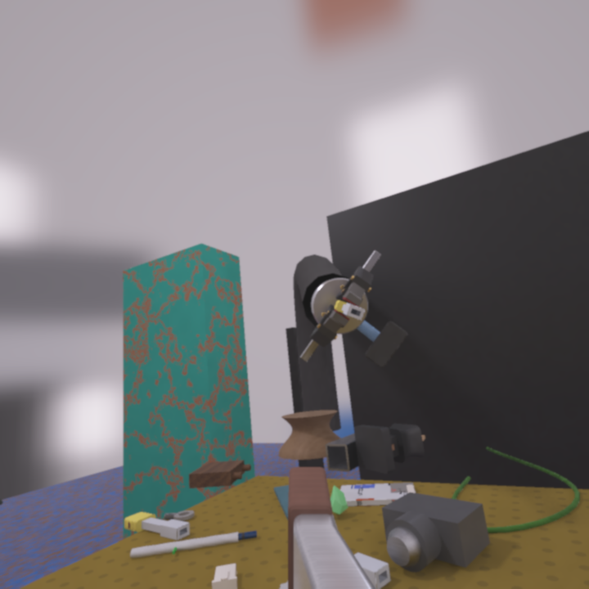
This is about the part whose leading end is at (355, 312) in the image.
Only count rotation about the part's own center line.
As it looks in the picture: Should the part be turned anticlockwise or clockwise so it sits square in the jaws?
Clockwise

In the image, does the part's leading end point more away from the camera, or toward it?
Toward

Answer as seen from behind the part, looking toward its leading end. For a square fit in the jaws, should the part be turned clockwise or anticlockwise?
Anticlockwise

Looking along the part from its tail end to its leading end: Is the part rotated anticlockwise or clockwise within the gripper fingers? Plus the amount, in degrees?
Clockwise, 14.6°
